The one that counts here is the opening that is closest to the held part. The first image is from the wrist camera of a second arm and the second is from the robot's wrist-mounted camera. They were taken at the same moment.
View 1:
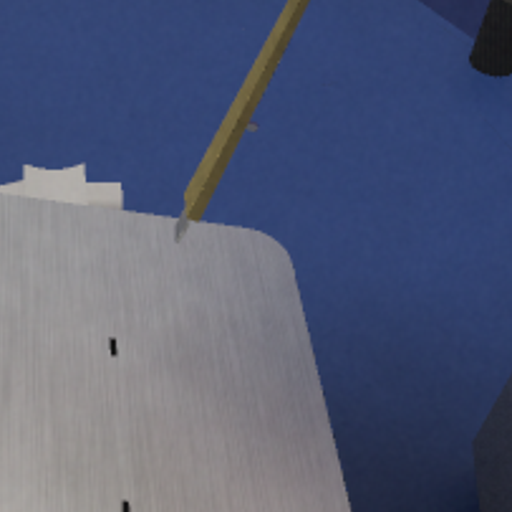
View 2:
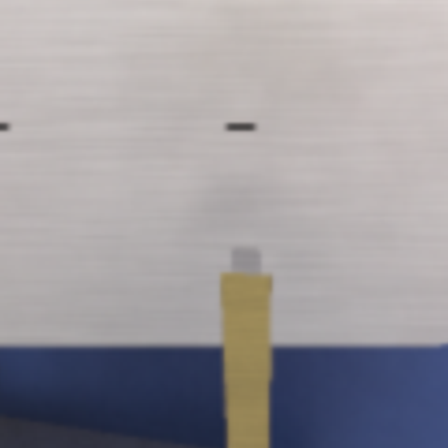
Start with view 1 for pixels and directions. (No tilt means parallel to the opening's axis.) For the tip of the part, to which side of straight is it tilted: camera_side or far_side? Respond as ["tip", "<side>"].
["tip", "camera_side"]

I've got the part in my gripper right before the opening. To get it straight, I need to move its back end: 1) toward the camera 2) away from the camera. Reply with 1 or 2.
1

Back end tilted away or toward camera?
away

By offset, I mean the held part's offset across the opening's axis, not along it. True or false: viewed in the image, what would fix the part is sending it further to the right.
False

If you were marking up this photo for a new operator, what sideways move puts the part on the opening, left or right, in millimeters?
Left, 4.7 mm

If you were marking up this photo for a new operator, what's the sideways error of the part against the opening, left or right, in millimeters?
Right, 4.7 mm

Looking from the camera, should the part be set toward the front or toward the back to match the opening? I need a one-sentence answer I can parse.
It should be set toward the front.

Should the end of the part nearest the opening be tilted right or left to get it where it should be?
right

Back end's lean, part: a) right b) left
a
